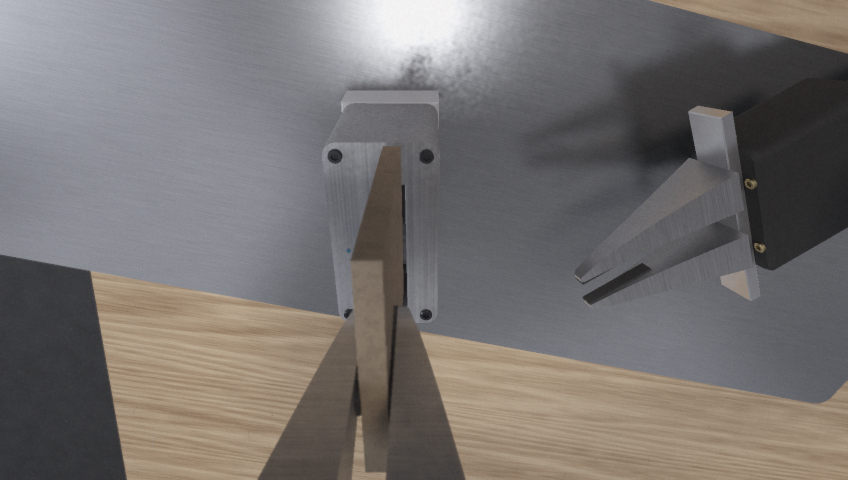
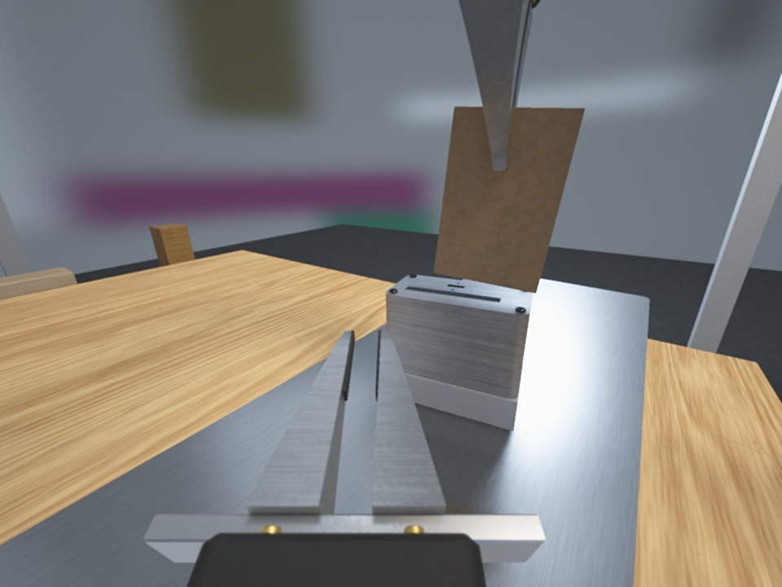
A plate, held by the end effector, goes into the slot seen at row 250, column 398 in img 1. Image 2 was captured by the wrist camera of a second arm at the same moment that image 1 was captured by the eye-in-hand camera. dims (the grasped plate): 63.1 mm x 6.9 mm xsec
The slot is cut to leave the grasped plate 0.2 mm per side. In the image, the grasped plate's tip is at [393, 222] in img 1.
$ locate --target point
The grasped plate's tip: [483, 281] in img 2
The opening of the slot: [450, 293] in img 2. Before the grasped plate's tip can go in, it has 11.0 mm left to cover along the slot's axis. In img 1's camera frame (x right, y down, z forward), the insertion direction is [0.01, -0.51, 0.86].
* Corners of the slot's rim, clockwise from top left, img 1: [387, 185], [404, 185], [407, 307], [392, 307]
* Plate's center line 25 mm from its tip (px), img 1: [390, 248]
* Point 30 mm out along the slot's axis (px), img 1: [394, 290]
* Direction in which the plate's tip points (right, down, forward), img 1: [0.00, -0.43, 0.90]
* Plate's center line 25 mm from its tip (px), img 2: [490, 242]
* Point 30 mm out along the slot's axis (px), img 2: [452, 248]
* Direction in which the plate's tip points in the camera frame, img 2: [-0.07, 0.92, 0.39]
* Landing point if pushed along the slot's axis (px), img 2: [481, 297]
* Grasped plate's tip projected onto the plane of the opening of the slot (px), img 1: [395, 209]
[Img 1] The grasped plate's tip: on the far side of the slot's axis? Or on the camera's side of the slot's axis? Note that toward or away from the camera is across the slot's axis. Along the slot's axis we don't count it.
Camera's side
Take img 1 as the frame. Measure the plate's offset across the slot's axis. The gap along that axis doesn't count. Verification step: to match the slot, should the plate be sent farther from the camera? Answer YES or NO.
YES
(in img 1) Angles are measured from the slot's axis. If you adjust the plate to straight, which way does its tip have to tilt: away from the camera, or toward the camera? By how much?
Toward the camera, 5 degrees
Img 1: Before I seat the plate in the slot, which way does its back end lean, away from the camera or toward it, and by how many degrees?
Toward the camera, by 5 degrees.
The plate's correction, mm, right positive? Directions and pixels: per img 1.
3.2 mm
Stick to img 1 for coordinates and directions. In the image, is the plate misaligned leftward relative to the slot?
Yes
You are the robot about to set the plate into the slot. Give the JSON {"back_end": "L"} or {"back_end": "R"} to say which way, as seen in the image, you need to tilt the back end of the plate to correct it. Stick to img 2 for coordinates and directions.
{"back_end": "L"}
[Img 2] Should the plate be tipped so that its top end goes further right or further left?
left
